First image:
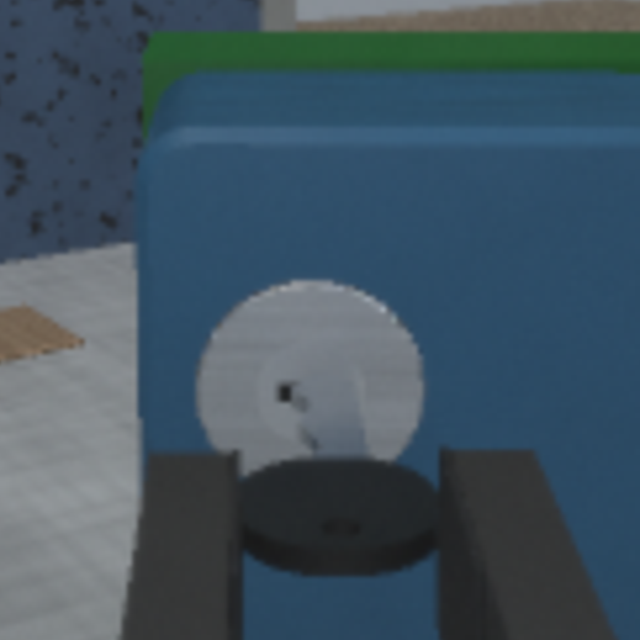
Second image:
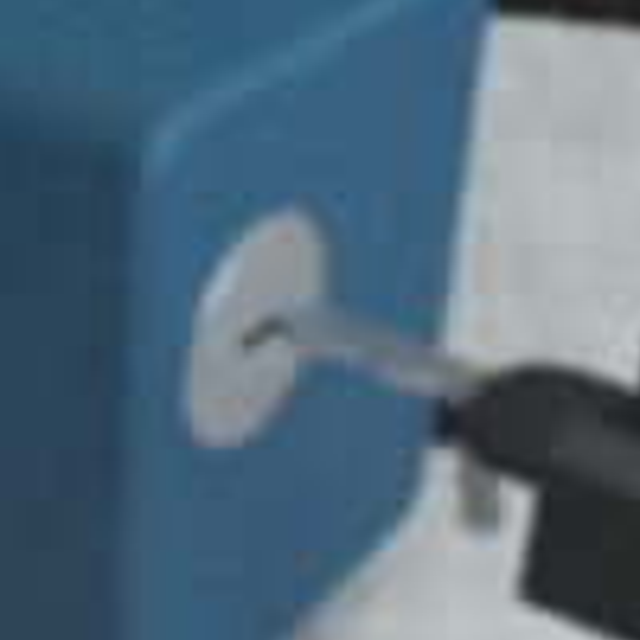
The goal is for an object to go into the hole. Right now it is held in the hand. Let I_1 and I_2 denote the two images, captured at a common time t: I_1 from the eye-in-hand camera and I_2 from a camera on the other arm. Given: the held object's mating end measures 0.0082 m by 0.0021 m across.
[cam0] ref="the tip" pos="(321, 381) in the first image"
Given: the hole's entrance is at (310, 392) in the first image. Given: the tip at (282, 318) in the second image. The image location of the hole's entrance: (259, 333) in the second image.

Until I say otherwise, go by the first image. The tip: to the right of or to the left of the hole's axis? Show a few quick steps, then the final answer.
Tip at (321, 381), hole at (310, 392)
Gap along the axis ≈ 2.2 mm
Pushed straight in, it lands at (320, 375)
Its miss has a component of 12.0 px right
Scale that way ≈ 7.79 px/mm
Offset = 12.0 / 7.79 = 1.5 mm
So: Right

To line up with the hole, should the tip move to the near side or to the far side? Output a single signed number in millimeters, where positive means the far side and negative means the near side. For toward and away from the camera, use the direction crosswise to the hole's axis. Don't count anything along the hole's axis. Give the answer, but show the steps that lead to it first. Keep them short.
The first image: tip at (321, 381), hole at (310, 392)
The second image: tip at (282, 318), hole at (259, 333)
Let g be the gap along the axis, d the offset away from the first image's camera, and s the offset to the right in the first image
s ≈ 1.5 mm
In the first image it looks -1.2 mm out along the axis: 0.38 g + 0.93 d - 0.01 s = -1.2
In the second image it looks 1.8 mm out along the axis: 0.9 g + 0.29 d + 0.32 s = 1.8
Solving: g = 2.2 mm, d = -2.2 mm
So: 2.2
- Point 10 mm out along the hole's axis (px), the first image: (313, 423)
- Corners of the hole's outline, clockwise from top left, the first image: (277, 384), (343, 384), (342, 401), (277, 401)
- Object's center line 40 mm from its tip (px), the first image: (339, 527)
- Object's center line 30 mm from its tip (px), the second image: (507, 406)
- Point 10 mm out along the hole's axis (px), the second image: (331, 362)
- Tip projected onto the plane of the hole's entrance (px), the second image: (266, 312)
